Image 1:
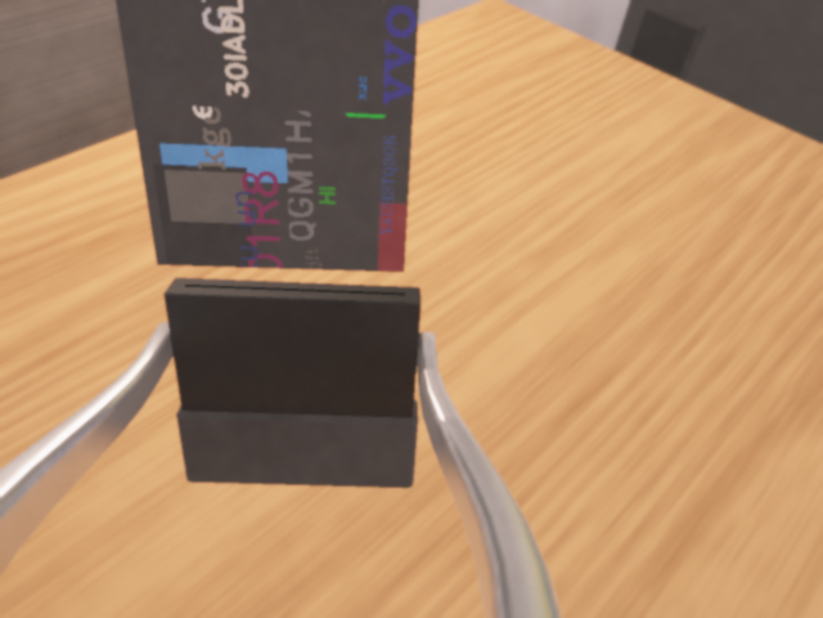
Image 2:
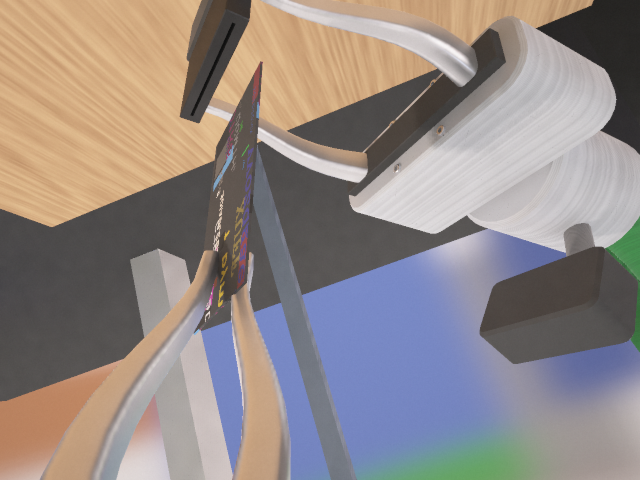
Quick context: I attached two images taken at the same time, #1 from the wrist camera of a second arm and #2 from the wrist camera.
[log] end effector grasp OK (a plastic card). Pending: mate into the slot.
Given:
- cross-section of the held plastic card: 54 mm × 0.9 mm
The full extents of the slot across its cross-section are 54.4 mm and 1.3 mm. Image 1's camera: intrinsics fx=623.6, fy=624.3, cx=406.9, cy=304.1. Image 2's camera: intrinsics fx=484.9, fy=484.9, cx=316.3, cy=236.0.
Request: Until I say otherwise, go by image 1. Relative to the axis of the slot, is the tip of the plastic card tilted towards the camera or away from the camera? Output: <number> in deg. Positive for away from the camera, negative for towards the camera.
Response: 0
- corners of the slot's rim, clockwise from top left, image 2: (231, 24), (234, 25), (193, 114), (190, 113)
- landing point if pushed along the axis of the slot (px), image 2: (239, 86)
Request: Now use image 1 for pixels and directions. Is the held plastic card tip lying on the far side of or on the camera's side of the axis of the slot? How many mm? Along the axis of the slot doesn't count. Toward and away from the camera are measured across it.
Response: camera's side, 12.2 mm
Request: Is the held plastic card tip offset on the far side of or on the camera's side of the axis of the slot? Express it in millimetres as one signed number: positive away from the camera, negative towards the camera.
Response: -12.2
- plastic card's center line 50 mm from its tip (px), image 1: (270, 21)
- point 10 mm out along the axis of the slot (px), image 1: (294, 252)
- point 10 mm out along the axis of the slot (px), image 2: (207, 92)
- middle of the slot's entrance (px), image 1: (295, 289)
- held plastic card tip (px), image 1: (282, 268)
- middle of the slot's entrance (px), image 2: (210, 74)
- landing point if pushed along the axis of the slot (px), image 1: (284, 314)
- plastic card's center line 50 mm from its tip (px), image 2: (226, 215)
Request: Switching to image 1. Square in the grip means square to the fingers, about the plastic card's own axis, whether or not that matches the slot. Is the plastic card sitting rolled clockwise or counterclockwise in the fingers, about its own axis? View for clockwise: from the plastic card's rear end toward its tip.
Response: clockwise
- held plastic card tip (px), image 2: (237, 108)
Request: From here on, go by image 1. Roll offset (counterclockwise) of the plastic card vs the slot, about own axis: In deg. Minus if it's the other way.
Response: +1
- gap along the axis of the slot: 11.9 mm
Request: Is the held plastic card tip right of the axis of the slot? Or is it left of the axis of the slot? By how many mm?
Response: left, 2.9 mm
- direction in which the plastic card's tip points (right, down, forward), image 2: [0.00, -0.88, 0.47]
